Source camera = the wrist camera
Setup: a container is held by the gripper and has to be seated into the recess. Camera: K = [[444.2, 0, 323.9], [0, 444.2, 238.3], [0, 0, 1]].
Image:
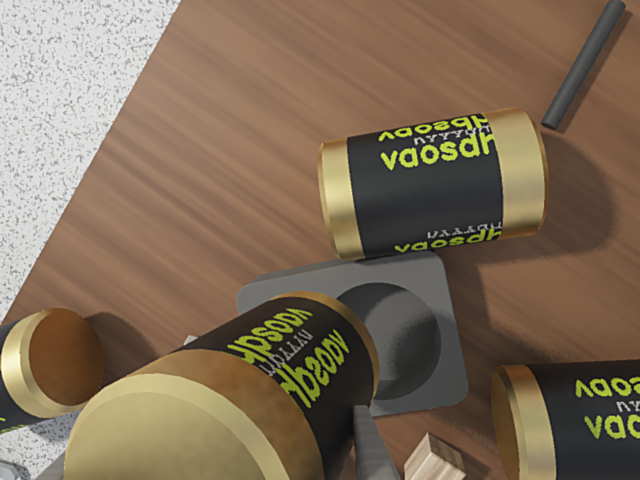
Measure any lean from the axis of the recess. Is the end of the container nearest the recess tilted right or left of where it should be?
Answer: right

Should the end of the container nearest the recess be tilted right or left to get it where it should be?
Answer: left

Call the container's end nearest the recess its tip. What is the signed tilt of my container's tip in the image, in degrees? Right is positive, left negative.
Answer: 9.3°

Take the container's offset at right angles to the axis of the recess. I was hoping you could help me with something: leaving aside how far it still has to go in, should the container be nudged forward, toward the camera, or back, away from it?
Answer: back

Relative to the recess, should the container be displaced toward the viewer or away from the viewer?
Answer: Away from the viewer

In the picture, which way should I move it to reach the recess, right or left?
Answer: right
